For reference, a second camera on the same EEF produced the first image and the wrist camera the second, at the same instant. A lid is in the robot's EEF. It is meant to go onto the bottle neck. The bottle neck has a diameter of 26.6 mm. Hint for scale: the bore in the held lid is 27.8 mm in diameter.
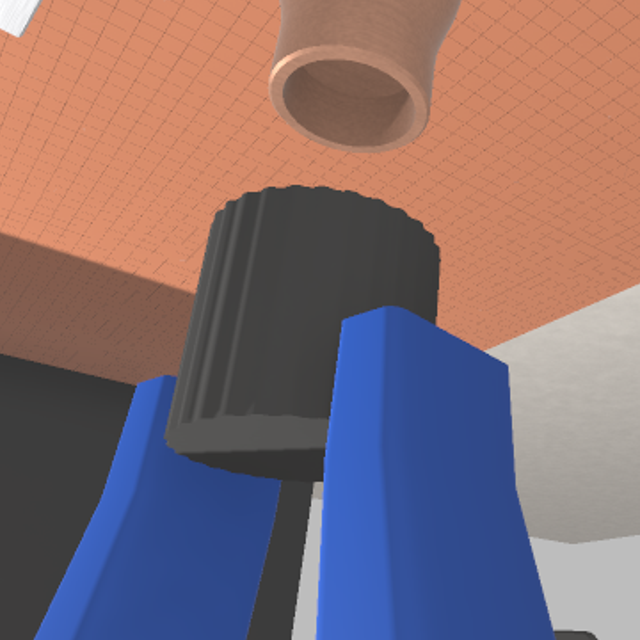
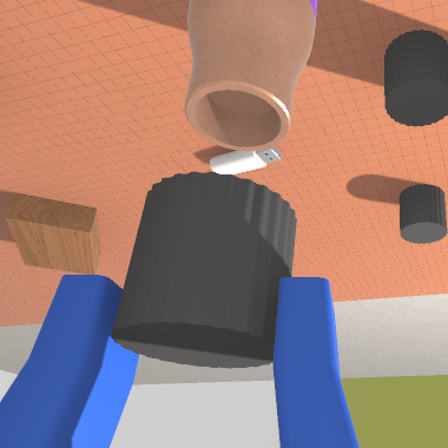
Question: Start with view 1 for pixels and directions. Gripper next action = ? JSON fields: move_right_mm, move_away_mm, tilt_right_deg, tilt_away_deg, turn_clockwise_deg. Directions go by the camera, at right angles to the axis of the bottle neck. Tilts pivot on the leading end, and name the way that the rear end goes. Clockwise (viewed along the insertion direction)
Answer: {"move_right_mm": -0.2, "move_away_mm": 0.0, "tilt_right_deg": -1, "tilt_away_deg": 0, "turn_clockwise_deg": 0}
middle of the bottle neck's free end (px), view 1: (350, 106)
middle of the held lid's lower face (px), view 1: (328, 249)
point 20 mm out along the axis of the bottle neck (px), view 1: (333, 207)
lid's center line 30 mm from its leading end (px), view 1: (301, 443)
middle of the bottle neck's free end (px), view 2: (238, 120)
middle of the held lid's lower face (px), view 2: (223, 213)
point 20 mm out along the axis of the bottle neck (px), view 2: (228, 187)
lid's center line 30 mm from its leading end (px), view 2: (201, 341)
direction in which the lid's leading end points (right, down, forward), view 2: [0.04, -0.89, 0.44]
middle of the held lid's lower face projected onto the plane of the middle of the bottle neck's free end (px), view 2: (237, 120)
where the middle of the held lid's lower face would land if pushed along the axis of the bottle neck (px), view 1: (351, 106)
